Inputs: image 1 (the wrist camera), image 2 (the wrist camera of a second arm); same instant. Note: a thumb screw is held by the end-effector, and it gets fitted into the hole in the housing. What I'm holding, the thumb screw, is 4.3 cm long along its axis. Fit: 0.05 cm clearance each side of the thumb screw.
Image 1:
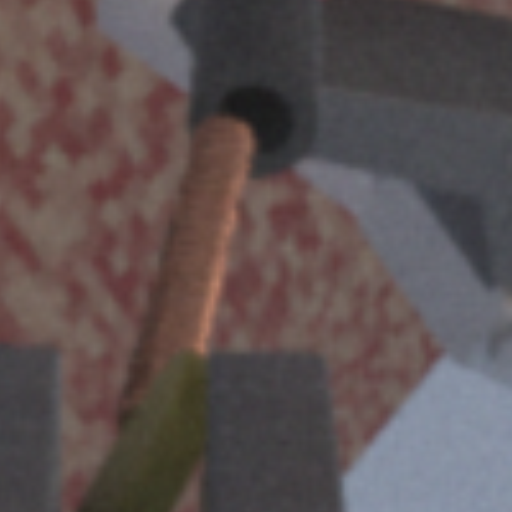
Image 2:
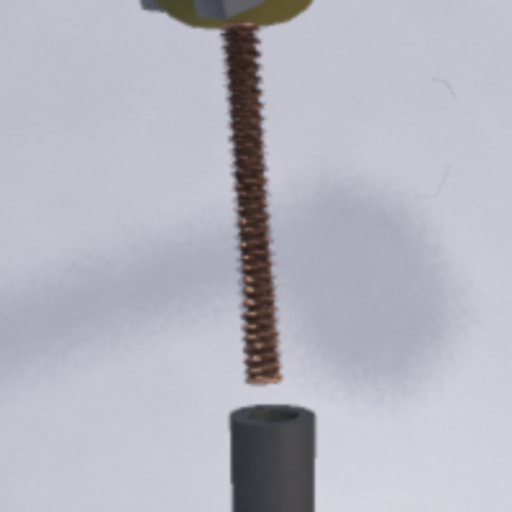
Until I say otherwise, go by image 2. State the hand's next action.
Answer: Tilt the thumb screw's back end 3° right and 5° to the near side, pivoting on its tip. Shift the thumb screw 0.8 mm right and 1.6 mm to the near side. Then push it straight in.
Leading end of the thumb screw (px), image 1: (223, 142)
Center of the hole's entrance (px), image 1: (252, 121)
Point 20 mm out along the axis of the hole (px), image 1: (245, 288)
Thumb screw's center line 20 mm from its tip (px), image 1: (178, 315)
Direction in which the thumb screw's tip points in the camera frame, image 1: [0.16, -0.62, 0.77]
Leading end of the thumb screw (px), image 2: (263, 382)
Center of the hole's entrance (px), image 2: (272, 414)
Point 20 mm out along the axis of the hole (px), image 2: (270, 195)
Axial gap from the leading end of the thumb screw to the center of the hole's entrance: 2.8 mm
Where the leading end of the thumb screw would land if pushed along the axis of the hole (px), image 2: (264, 410)
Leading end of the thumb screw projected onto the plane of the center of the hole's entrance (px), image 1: (224, 121)
